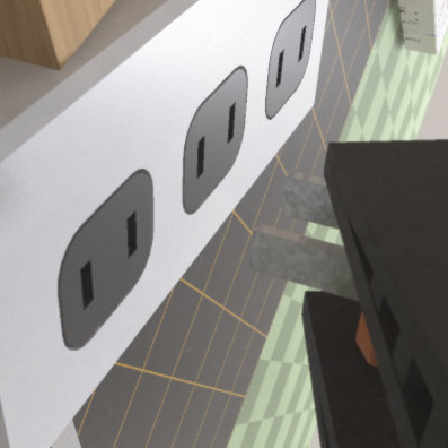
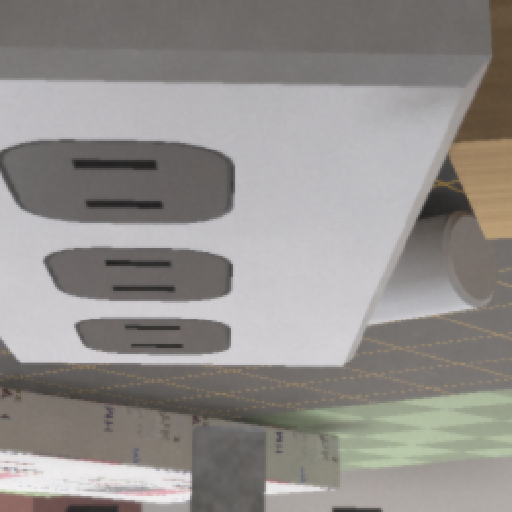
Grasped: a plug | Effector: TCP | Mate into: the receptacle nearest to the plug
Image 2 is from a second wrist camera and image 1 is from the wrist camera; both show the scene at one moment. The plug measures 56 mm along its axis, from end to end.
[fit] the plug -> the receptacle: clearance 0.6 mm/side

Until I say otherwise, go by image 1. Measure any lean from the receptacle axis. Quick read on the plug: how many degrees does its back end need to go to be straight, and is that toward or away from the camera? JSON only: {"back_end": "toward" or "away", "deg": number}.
{"back_end": "toward", "deg": 2.7}
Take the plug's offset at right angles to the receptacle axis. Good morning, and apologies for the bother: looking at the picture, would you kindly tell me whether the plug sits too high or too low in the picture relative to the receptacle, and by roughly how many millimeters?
Too high, by 11.9 mm
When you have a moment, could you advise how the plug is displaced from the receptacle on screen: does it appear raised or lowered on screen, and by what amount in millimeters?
Raised, 11.9 mm
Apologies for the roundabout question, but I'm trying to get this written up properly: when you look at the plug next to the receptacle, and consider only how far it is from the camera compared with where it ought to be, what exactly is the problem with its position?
It's too close to the camera
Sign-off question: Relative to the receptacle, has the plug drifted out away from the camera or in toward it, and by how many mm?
In toward the camera, 2.5 mm
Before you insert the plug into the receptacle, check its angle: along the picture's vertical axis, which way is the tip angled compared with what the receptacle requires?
Down
